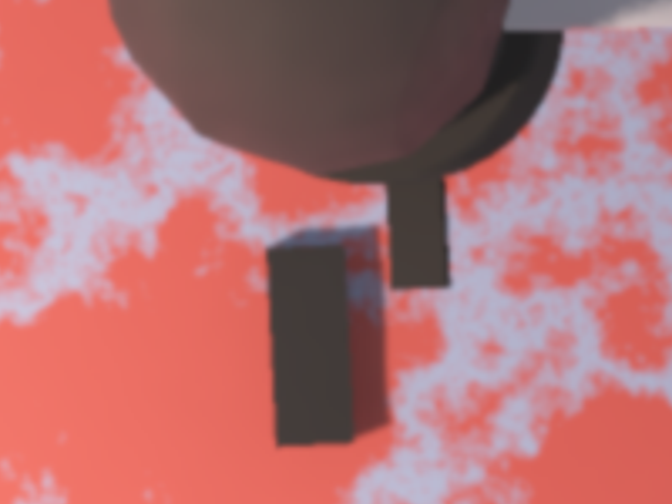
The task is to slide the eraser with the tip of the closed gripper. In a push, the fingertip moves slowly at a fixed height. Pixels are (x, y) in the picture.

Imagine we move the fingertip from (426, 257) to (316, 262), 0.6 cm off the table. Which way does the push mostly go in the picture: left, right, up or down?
left

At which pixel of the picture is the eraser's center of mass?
(310, 344)

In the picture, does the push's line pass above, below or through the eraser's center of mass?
Above it

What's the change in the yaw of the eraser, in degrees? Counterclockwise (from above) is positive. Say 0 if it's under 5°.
26
